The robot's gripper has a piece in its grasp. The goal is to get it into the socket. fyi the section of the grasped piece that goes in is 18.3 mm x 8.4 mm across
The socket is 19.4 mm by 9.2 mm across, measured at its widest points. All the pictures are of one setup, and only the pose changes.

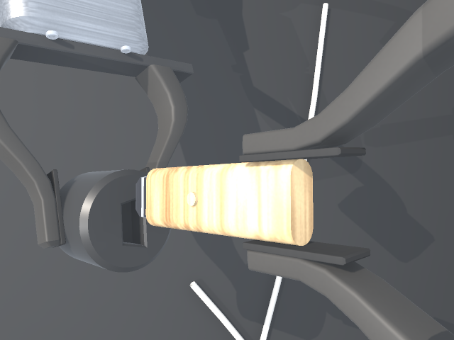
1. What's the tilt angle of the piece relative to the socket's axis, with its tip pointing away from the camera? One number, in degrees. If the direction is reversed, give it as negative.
0.0

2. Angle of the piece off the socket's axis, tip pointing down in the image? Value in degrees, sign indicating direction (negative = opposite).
0.0
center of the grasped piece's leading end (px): (142, 196)
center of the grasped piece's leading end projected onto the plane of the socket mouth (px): (135, 196)
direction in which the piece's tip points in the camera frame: [-0.67, 0.03, 0.74]

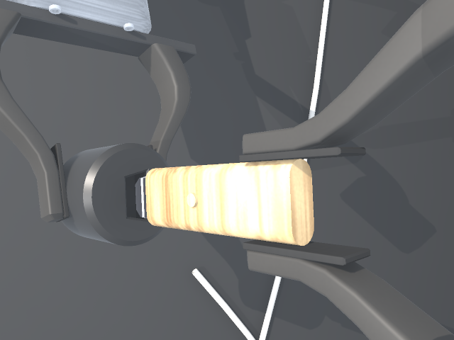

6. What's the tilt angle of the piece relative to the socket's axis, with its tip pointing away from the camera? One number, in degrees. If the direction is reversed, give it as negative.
0.0

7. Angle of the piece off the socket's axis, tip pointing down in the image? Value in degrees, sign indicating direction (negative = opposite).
0.0
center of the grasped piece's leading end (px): (142, 196)
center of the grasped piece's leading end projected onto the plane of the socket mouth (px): (137, 196)
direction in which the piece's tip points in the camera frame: [-0.67, 0.03, 0.74]

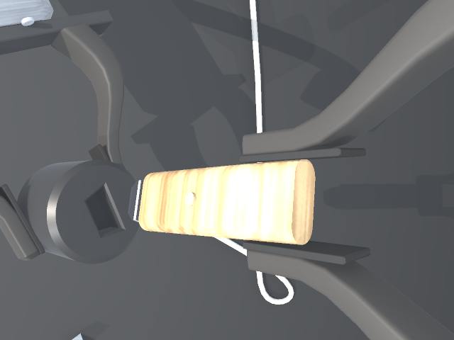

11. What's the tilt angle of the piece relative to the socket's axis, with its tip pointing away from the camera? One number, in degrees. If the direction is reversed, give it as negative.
1.2

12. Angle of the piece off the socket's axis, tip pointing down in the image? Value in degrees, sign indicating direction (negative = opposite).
2.0
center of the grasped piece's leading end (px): (136, 201)
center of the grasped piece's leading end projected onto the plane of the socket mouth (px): (119, 200)
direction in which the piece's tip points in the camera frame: [-0.71, 0.06, 0.70]

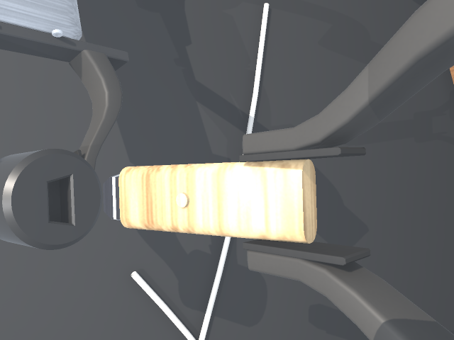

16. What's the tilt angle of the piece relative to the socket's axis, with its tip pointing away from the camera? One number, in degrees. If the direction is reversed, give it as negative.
-7.3

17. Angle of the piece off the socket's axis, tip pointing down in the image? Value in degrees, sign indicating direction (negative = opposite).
-0.1
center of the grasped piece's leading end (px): (109, 196)
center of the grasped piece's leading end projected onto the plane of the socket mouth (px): (69, 196)
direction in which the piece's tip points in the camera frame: [-0.83, 0.02, 0.56]

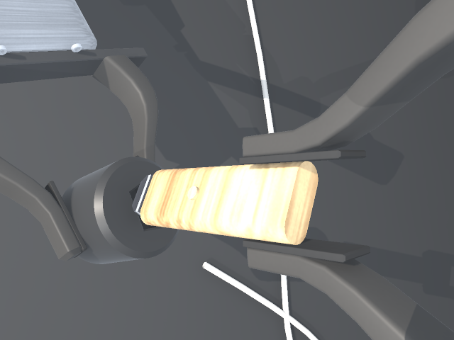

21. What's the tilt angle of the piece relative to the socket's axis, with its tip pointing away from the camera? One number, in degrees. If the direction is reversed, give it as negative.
6.2

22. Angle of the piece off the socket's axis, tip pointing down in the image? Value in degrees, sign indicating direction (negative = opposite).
-10.3
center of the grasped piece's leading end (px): (142, 196)
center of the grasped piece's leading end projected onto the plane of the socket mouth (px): (139, 197)
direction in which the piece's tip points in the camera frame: [-0.67, 0.03, 0.74]
